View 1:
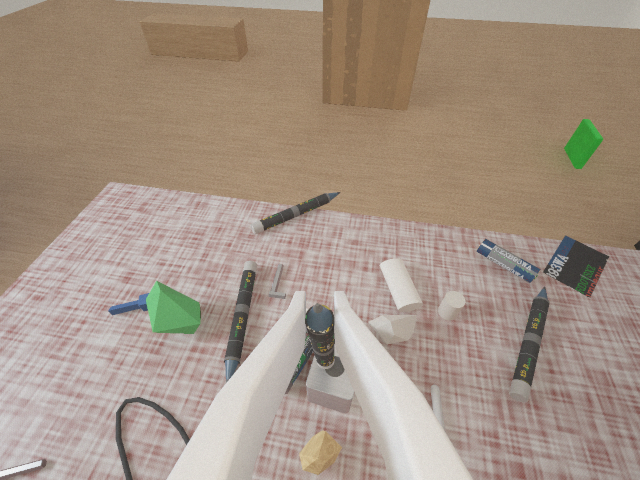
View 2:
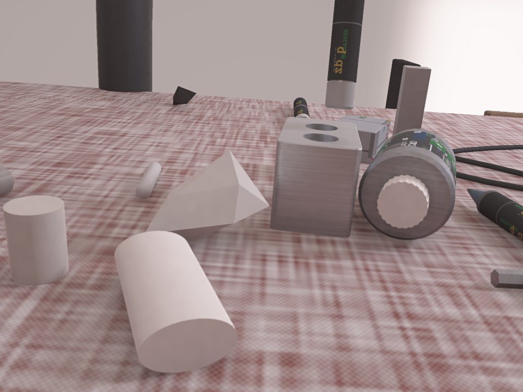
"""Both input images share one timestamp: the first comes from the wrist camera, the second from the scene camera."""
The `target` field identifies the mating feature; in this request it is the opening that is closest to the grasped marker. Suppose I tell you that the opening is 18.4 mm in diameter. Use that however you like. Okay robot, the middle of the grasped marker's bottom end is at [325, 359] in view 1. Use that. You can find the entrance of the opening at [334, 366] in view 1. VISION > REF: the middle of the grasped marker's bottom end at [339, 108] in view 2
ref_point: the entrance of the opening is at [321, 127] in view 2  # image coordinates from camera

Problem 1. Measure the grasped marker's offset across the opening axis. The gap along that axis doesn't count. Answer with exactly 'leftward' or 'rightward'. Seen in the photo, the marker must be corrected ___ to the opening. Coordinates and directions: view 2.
leftward
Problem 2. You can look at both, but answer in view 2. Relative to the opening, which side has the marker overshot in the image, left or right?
Right
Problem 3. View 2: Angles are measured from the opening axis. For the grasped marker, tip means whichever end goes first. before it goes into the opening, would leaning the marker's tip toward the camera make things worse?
yes
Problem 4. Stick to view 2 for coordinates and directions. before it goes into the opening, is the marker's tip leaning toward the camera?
yes
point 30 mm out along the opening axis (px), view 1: [336, 353]
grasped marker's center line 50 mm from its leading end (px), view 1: [323, 347]
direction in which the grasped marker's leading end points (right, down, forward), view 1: [0.04, 0.50, 0.87]
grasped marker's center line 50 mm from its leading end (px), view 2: [348, 14]
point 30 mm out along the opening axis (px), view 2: [327, 72]
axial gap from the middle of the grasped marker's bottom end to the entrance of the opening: 11.0 mm
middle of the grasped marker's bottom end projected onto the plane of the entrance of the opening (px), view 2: [336, 128]
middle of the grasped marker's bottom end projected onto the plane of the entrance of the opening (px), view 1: [325, 364]
